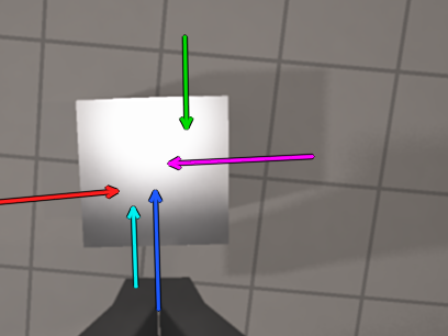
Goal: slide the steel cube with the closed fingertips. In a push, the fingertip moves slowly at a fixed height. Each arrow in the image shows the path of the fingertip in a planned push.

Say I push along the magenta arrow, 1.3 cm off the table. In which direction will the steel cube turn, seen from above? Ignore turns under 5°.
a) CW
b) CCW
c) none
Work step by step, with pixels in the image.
The push goes from (312, 156) to (170, 163).
In the image, it goes mostly left.
The center of mass is at (153, 165).
The push's line passes through the center of mass.
Pushing left, through the center of mass, slides it with almost no turn.
Answer: c
